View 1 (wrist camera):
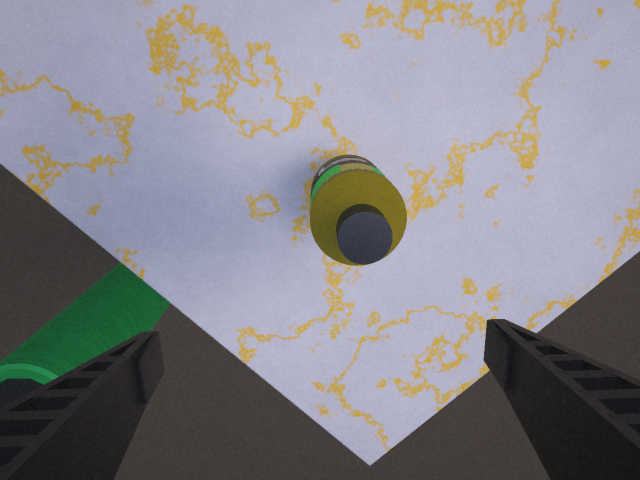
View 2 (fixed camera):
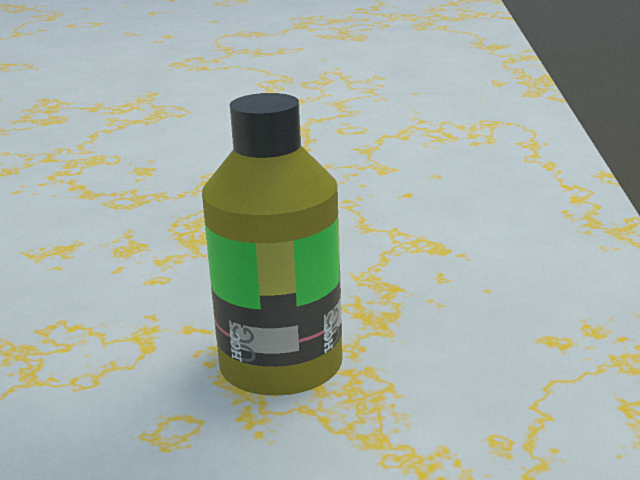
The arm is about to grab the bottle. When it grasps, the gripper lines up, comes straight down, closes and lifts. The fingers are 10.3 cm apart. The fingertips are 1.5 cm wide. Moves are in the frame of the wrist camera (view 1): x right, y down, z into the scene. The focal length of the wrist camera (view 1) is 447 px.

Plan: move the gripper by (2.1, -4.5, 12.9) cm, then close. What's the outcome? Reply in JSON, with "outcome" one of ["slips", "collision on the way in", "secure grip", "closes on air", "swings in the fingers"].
{"outcome": "secure grip"}
